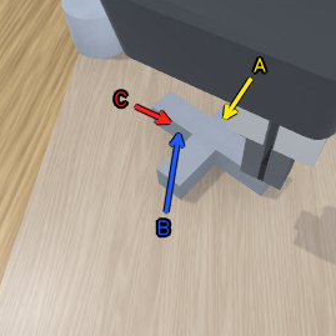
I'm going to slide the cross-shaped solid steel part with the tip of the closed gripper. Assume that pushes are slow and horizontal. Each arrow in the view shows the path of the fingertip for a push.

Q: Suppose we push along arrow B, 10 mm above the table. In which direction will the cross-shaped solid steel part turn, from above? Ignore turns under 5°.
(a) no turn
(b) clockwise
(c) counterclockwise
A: b

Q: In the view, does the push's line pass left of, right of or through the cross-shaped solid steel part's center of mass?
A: Left of it

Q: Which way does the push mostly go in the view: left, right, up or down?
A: up

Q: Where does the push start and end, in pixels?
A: From [166, 211] to [178, 135]
